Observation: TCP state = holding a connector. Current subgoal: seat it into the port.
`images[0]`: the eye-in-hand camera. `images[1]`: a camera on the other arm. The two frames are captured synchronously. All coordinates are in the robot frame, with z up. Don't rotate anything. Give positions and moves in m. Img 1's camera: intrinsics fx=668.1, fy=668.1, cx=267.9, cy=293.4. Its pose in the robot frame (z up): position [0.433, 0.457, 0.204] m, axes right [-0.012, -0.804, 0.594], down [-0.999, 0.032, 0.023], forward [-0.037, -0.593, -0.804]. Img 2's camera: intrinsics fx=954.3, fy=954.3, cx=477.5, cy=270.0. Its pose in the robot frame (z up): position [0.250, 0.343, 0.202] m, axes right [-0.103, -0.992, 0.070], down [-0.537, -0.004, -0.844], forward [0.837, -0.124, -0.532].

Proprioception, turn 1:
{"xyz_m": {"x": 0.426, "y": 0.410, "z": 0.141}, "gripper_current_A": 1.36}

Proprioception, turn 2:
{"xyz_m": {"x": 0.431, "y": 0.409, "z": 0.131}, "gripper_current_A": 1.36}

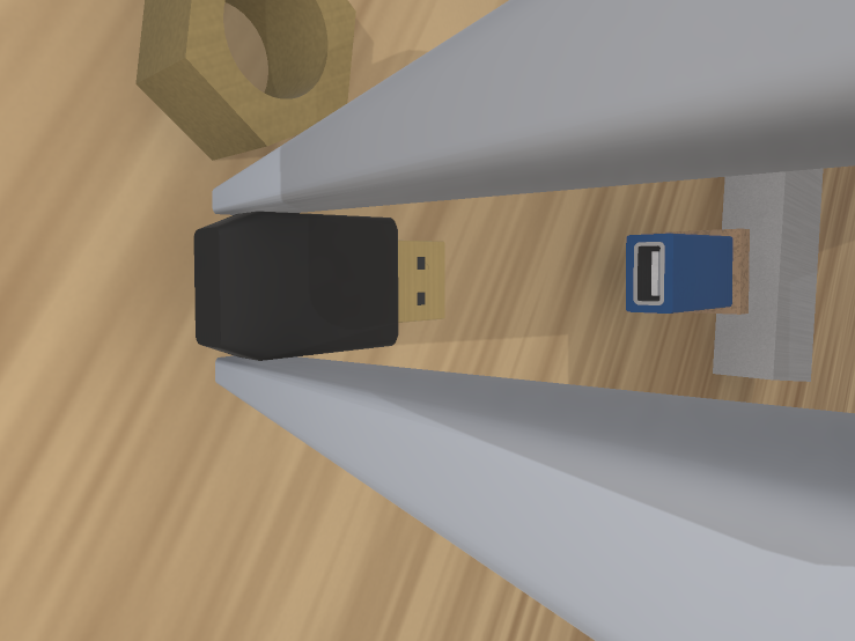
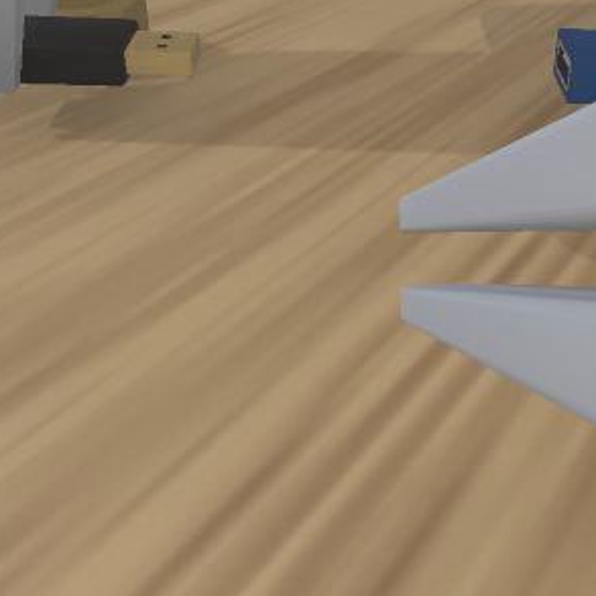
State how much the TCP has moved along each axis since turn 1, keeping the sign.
{"x": 0.005, "y": -0.001, "z": -0.010}
